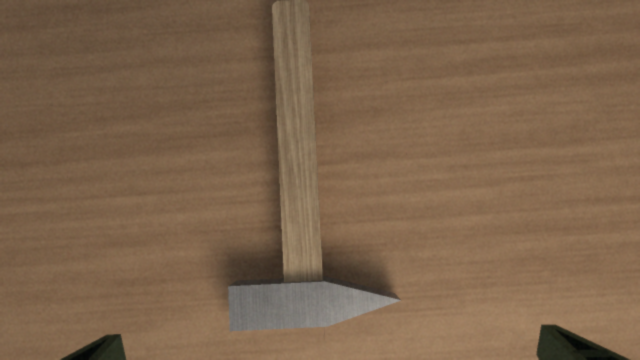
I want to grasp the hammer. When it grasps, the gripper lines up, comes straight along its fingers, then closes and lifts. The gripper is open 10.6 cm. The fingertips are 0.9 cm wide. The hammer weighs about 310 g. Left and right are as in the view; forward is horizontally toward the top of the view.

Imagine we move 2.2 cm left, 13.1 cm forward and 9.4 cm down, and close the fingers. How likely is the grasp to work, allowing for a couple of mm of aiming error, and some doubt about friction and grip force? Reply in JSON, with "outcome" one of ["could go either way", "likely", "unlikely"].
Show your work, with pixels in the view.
Open fingertips: (173, 15) and (393, 8)
Their height above the table: 5.0 cm
Way in: clear.
Between the pads: nothing. They close 3.4 cm short of it.
Answer: {"outcome": "unlikely"}

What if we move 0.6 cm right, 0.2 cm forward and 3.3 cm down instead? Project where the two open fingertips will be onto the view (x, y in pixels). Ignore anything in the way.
(186, 313) and (511, 306)

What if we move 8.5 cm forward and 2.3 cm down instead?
(164, 57) and (495, 47)
